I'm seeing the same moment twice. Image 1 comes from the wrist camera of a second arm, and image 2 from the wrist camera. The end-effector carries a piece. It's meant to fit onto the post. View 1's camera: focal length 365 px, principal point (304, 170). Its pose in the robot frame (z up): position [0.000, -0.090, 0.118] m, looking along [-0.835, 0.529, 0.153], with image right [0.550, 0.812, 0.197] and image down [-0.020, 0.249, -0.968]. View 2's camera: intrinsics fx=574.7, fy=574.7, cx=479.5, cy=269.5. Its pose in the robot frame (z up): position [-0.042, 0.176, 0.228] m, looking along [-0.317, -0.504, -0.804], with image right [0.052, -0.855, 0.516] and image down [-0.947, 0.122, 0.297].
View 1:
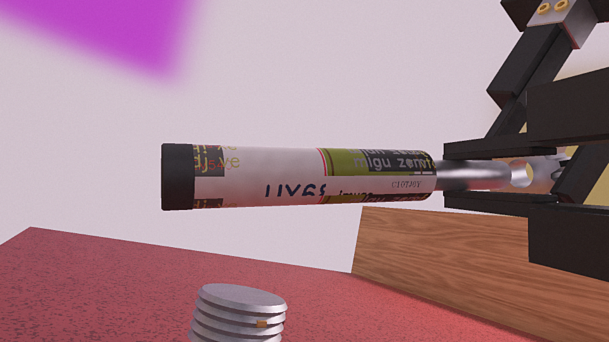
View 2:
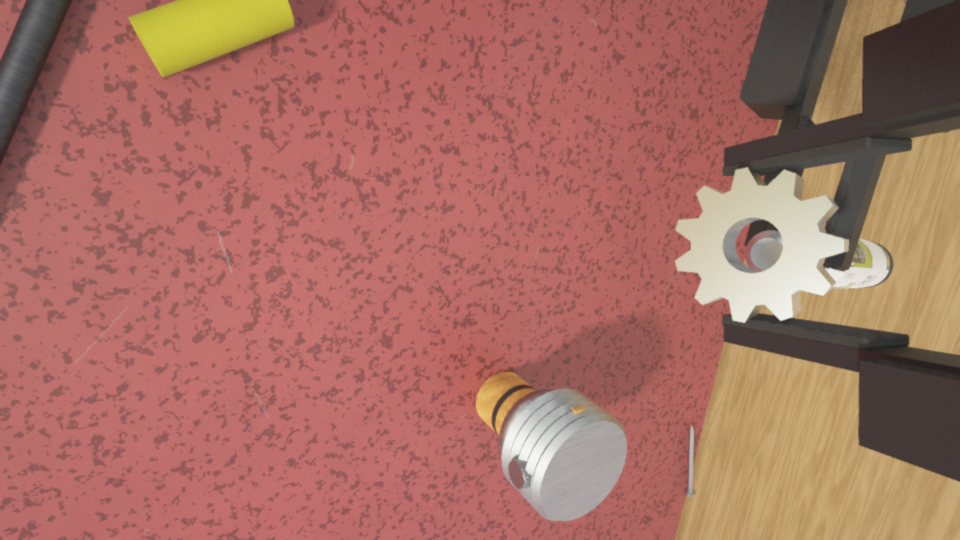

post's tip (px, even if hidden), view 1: (502, 175)
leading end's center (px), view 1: (519, 173)
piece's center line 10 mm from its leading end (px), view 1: (536, 170)
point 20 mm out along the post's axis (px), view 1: (538, 174)
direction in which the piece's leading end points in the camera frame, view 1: [-0.92, 0.12, -0.38]
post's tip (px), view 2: (767, 253)
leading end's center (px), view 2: (763, 245)
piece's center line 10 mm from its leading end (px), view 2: (753, 245)
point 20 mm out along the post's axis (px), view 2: (737, 250)
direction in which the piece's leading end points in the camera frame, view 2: [0.59, -0.04, 0.80]
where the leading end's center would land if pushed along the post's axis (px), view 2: (772, 246)
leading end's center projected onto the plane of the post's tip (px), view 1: (506, 173)

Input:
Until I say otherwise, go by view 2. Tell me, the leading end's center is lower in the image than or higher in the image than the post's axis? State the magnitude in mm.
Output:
higher, 1.8 mm

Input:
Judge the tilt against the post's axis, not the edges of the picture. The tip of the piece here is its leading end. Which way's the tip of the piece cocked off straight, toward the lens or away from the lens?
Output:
Away

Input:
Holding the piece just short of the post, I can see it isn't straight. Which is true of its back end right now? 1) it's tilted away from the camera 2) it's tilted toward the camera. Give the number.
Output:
2
